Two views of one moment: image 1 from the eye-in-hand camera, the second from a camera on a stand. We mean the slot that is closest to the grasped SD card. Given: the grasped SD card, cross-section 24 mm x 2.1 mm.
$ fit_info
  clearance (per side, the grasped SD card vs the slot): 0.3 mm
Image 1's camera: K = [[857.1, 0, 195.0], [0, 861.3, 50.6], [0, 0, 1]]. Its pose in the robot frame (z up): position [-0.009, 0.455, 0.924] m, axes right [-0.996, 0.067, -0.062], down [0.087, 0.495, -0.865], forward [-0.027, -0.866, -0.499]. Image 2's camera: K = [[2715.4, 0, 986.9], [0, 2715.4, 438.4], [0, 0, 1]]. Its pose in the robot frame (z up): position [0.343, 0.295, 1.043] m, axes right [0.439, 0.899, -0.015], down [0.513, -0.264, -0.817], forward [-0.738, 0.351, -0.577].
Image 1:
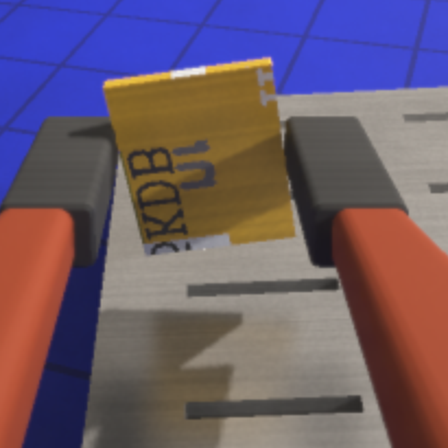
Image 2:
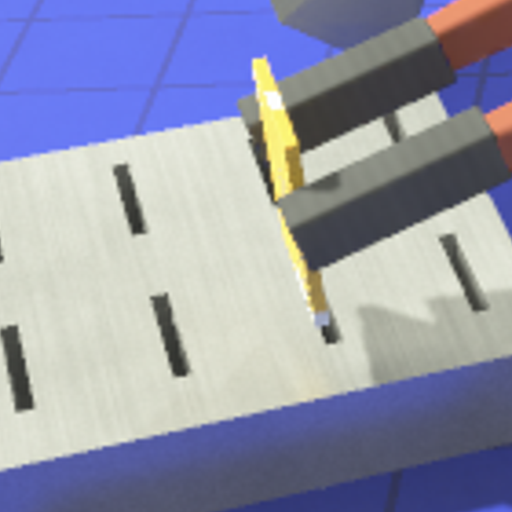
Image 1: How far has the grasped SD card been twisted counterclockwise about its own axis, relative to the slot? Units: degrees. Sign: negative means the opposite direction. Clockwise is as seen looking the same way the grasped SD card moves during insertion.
0.0
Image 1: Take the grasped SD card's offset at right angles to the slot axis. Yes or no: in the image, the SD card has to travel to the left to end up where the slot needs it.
No
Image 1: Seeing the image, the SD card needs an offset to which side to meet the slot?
The right
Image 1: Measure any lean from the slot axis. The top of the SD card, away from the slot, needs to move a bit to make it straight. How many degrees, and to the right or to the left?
5.8° to the right
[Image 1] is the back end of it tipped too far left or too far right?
left
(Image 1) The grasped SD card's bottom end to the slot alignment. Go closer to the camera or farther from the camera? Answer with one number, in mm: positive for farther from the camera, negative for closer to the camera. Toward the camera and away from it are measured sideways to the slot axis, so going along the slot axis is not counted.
-1.8
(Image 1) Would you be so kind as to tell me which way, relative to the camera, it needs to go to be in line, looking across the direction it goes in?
Toward the camera
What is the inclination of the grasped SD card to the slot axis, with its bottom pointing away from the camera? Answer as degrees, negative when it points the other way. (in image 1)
0.0
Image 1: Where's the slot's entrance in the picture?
(262, 287)
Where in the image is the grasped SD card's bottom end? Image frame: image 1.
(220, 243)
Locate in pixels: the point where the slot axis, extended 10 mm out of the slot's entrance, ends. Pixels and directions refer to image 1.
(261, 240)
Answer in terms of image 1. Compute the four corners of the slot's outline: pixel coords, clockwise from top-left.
(186, 284), (337, 277), (340, 290), (186, 297)
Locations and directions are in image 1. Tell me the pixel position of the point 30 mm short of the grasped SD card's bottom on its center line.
(188, 84)
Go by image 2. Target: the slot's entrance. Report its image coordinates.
(319, 302)
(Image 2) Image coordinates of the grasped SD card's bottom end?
(306, 280)
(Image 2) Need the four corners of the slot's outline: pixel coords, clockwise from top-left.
(295, 266), (313, 262), (344, 341), (326, 345)
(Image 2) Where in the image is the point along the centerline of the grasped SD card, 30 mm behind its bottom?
(276, 112)
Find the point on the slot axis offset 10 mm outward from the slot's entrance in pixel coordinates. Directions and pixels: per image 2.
(309, 246)
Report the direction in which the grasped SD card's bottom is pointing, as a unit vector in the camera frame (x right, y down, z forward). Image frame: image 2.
[-0.02, 0.76, 0.65]
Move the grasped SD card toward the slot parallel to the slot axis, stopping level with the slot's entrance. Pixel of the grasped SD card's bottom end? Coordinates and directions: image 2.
(314, 326)
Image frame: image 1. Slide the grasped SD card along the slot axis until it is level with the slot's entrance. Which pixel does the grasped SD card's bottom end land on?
(222, 280)
